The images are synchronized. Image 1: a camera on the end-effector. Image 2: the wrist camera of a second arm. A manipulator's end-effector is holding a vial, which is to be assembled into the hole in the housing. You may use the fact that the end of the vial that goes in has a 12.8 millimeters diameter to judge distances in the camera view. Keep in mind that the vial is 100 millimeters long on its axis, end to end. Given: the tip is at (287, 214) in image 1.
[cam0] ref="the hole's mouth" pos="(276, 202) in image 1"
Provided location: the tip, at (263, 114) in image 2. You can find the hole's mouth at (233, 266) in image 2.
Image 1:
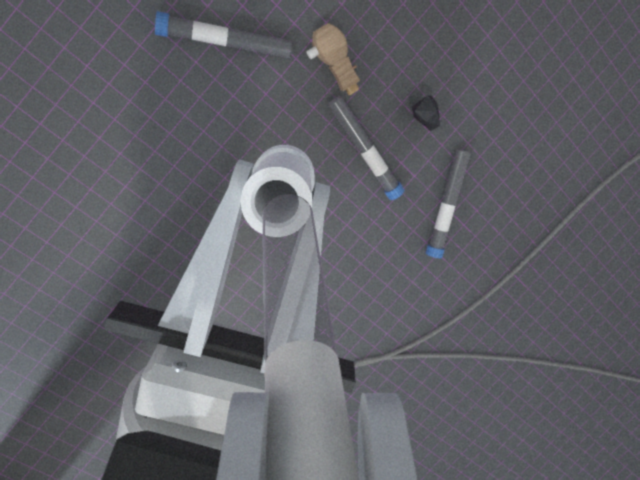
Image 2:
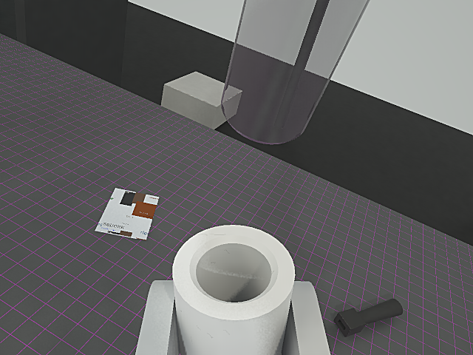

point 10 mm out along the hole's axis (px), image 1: (274, 209)
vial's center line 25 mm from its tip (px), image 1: (293, 276)
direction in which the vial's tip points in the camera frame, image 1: [-0.10, -0.57, 0.81]
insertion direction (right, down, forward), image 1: [-0.03, -0.26, 0.96]
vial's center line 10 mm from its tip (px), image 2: (284, 56)
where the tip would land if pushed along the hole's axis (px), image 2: (252, 251)
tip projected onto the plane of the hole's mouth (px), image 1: (290, 194)
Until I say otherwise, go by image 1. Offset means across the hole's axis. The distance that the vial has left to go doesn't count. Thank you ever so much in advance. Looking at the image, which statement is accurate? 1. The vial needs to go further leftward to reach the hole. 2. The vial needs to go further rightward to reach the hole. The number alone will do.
1
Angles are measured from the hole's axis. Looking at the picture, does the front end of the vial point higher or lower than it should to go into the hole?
higher
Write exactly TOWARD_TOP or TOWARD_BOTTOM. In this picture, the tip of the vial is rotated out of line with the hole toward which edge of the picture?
TOWARD_TOP
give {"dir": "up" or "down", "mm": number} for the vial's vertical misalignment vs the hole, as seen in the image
{"dir": "up", "mm": 3}
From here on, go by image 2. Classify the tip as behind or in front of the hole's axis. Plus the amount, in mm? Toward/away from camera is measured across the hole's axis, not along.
behind, 4 mm
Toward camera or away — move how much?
4 mm toward the camera.
